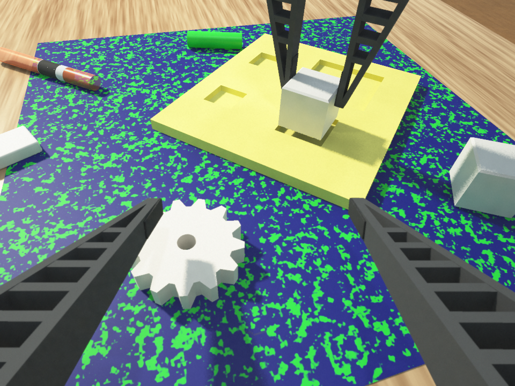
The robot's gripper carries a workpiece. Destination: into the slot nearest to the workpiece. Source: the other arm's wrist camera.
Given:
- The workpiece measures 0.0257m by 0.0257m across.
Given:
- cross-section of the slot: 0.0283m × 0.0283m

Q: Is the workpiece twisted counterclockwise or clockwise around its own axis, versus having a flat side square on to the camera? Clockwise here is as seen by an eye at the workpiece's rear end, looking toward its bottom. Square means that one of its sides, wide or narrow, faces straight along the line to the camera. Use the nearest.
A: Clockwise
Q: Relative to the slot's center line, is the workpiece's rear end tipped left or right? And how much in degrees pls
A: 0°
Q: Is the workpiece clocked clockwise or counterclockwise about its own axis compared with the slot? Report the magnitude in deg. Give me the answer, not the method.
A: 0°
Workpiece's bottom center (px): [307, 122]
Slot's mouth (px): [307, 125]
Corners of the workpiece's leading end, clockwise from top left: [297, 105], [334, 118], [319, 140], [280, 126]
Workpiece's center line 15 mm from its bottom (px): [312, 99]
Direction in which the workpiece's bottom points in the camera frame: [-0.04, 0.68, 0.74]
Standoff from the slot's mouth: 1.8 mm
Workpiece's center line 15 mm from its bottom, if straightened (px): [312, 99]
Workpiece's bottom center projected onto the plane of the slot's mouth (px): [307, 124]
